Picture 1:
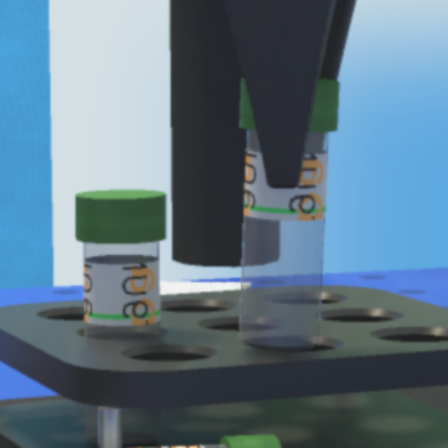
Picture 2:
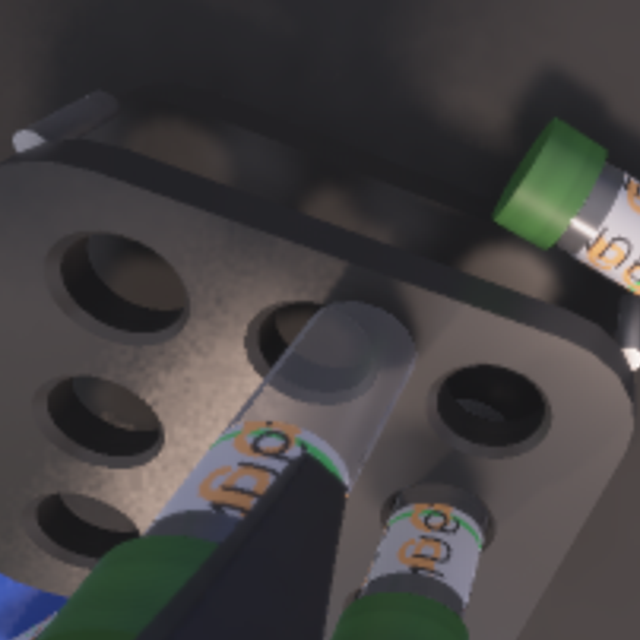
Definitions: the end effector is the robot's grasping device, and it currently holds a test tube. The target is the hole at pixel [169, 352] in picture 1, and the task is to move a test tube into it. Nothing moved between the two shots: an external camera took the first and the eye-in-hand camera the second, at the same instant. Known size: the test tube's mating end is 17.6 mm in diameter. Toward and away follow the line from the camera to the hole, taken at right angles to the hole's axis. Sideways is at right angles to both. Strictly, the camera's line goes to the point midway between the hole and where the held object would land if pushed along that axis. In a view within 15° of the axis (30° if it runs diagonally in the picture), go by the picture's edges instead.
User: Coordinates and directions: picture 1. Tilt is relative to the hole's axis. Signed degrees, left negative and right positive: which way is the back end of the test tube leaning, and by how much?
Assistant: +2.7°

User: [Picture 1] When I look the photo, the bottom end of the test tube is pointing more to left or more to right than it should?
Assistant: left

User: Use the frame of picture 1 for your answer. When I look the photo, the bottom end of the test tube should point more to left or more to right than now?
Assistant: right

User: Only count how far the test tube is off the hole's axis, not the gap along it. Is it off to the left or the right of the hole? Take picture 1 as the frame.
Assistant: right

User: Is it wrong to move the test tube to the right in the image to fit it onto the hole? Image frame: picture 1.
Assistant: Yes

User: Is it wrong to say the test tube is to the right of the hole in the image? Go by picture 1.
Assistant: No
